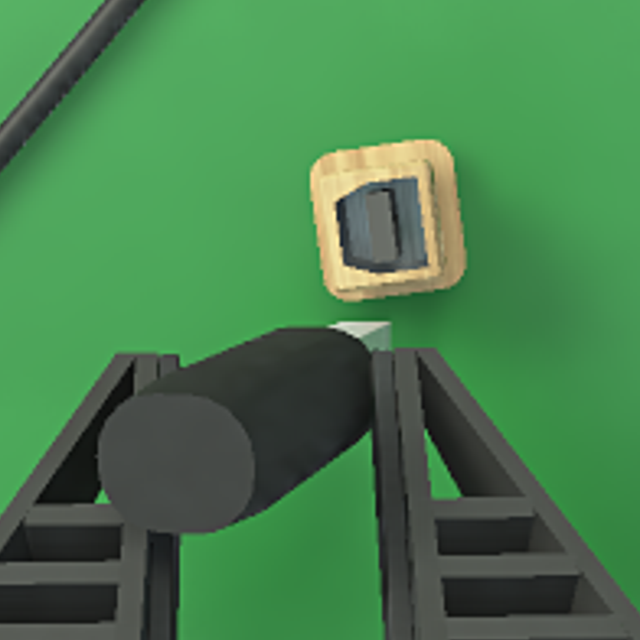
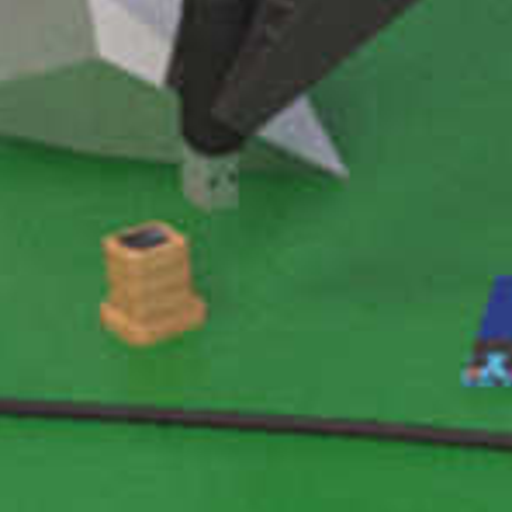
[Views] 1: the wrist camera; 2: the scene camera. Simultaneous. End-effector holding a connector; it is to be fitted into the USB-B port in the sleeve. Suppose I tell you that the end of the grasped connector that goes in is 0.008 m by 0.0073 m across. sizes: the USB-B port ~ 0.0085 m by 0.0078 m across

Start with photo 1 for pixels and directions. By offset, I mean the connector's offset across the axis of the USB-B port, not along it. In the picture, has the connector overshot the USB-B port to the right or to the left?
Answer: It has overshot to the left.
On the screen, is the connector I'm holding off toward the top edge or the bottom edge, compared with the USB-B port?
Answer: bottom
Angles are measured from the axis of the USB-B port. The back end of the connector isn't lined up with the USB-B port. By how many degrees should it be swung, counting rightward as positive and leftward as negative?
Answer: +11°
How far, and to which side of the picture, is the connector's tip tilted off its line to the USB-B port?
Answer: 11° to the right
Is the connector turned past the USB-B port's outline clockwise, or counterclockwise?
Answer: clockwise
